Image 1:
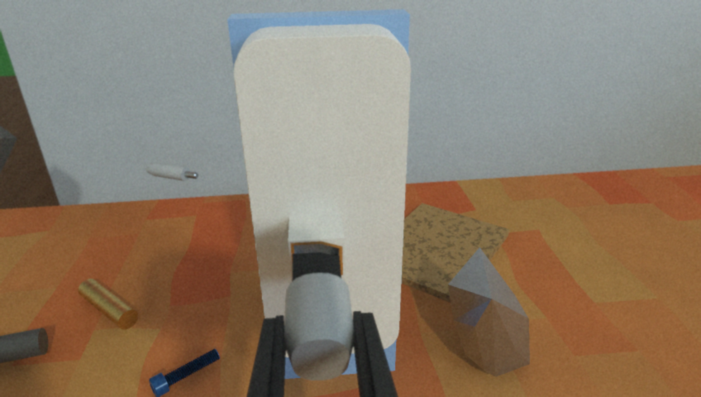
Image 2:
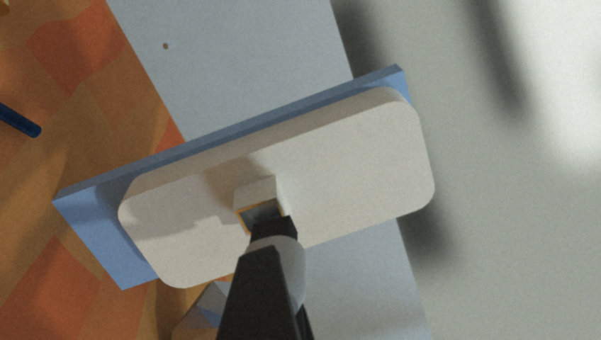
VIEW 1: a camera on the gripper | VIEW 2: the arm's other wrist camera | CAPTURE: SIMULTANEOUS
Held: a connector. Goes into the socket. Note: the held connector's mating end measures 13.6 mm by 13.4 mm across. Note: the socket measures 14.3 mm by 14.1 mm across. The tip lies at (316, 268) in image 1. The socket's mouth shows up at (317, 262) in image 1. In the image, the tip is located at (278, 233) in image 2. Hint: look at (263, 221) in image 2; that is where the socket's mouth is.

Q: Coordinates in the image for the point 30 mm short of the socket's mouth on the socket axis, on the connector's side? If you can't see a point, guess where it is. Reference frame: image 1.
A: (320, 328)

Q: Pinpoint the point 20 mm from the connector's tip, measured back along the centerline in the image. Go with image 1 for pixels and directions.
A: (318, 321)

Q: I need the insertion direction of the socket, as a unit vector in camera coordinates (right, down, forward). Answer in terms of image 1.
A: [-0.08, -0.48, 0.88]

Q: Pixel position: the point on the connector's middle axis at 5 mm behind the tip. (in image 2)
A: (277, 243)

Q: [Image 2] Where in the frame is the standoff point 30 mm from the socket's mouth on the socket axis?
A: (264, 277)

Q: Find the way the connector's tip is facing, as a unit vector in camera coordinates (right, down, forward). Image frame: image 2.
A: [0.03, -0.51, 0.86]

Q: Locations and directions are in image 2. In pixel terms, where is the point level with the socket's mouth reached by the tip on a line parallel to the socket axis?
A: (277, 215)

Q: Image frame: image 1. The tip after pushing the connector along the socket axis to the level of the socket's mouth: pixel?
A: (315, 248)

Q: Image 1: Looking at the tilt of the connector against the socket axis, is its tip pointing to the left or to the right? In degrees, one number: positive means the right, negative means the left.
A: -0.1

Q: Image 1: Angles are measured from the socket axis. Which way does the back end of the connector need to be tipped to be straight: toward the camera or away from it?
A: The back end needs to be tipped toward the camera.

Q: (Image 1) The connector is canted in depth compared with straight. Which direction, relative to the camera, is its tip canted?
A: Toward the camera

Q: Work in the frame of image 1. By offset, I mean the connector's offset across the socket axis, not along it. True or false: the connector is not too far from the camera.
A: True

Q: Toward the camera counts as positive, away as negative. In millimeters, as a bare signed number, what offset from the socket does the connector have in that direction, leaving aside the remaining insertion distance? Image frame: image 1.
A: 5.5

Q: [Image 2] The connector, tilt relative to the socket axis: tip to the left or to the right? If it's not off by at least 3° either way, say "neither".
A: Right

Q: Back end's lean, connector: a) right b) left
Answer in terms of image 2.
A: b
